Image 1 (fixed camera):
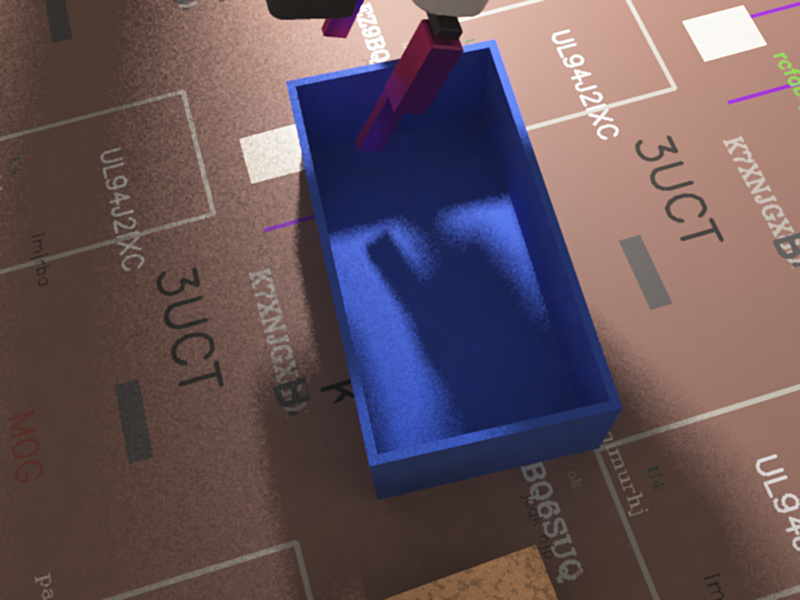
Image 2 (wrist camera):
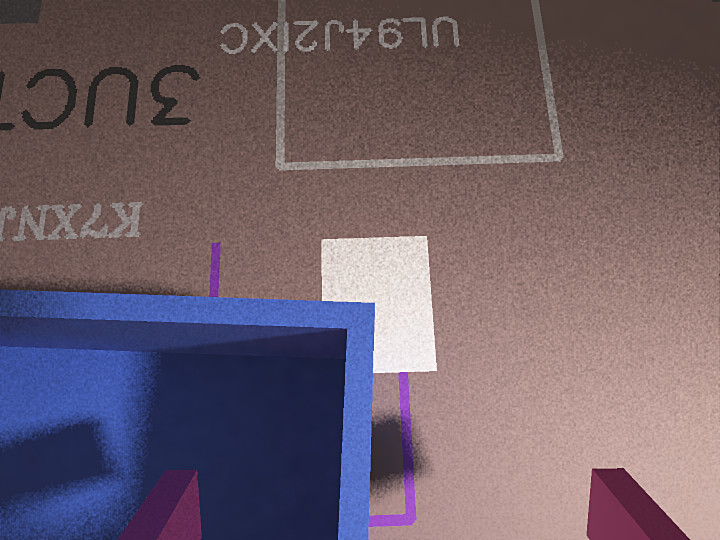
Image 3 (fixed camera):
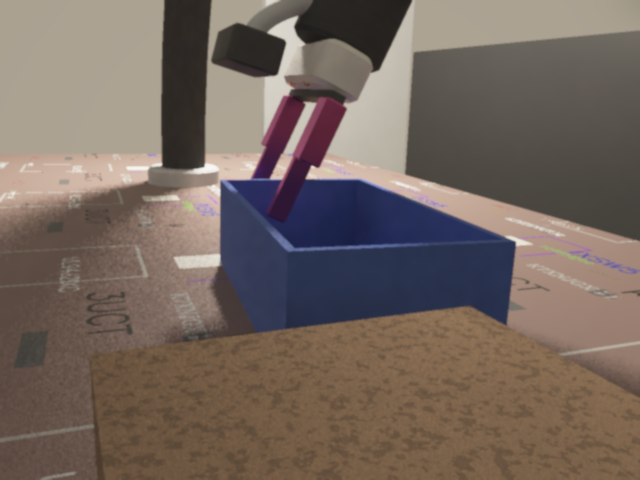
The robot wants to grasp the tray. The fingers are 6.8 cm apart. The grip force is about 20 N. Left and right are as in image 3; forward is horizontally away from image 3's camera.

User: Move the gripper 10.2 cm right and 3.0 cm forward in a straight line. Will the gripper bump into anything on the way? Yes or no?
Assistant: Yes
